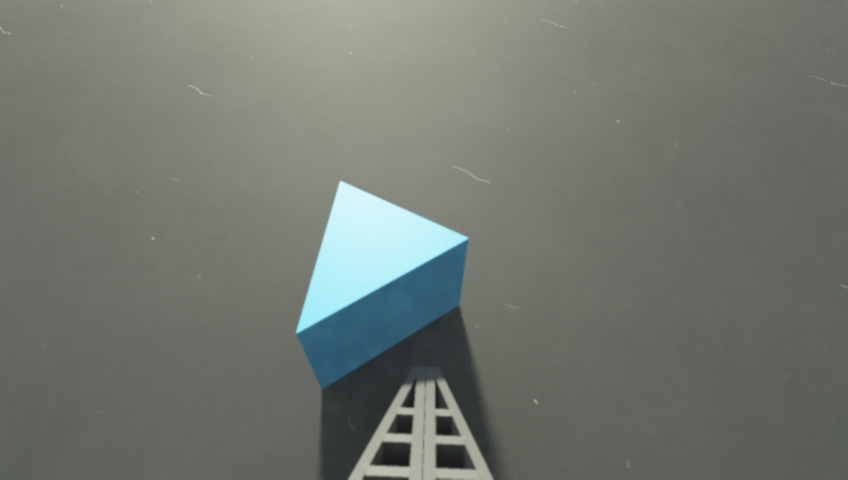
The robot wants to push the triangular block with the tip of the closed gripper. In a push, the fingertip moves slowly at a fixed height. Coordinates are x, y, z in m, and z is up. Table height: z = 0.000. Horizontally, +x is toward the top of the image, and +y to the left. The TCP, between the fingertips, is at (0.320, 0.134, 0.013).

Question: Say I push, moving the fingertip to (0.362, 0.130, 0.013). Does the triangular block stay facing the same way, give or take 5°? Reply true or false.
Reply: false

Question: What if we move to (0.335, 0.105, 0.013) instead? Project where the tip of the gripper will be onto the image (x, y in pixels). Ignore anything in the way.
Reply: (508, 339)

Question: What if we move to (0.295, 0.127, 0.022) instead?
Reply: (453, 457)

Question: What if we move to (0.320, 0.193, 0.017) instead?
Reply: (242, 374)

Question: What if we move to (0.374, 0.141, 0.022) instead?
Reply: (408, 235)
